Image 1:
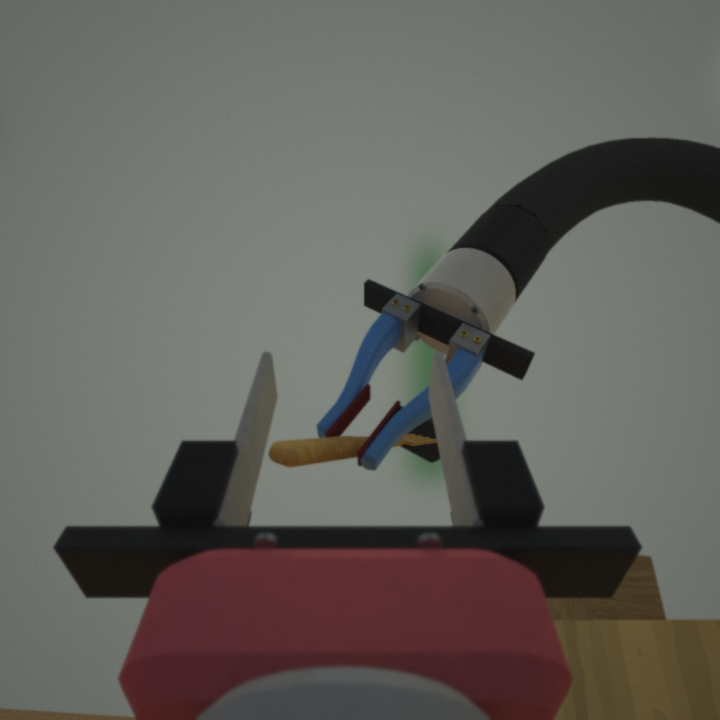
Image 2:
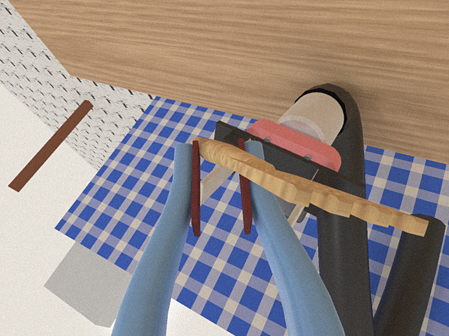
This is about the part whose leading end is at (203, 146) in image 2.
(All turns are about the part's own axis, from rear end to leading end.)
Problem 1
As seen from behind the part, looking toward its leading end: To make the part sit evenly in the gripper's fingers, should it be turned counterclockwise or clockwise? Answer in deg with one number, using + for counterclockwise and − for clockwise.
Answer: 18

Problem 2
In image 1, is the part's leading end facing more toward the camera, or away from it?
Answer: Toward

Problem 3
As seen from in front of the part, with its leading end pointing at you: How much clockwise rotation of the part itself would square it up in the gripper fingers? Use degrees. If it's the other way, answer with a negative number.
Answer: 18

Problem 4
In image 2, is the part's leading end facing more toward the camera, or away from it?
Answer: Away
